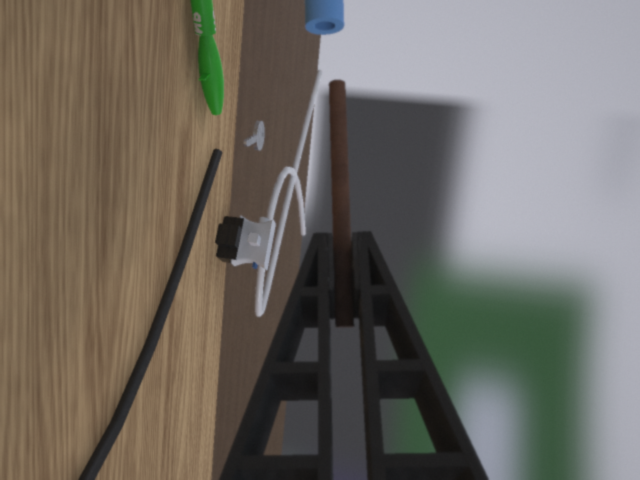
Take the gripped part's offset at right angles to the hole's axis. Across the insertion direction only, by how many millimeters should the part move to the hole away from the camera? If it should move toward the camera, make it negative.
+1.5 mm
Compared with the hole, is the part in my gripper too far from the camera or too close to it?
It's too close to the camera.
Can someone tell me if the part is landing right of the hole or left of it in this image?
It's landing right of it.
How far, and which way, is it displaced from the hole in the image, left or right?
3.0 mm right
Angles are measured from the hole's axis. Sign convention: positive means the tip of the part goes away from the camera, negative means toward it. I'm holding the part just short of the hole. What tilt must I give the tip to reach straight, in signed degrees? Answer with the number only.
-13
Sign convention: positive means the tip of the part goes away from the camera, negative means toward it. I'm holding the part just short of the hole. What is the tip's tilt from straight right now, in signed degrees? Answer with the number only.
13
